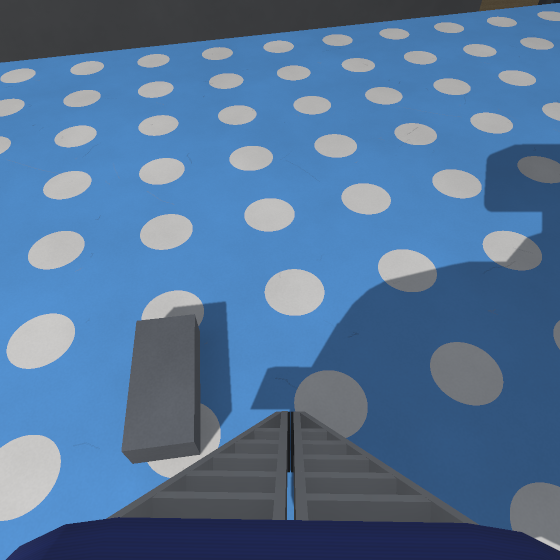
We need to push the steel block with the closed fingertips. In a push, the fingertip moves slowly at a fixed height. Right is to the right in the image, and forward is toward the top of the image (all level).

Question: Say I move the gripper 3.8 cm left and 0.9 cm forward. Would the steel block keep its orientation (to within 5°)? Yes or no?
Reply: No

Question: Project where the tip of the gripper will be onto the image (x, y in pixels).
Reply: (177, 404)

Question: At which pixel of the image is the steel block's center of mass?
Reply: (166, 383)

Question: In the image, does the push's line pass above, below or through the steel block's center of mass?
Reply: Below it
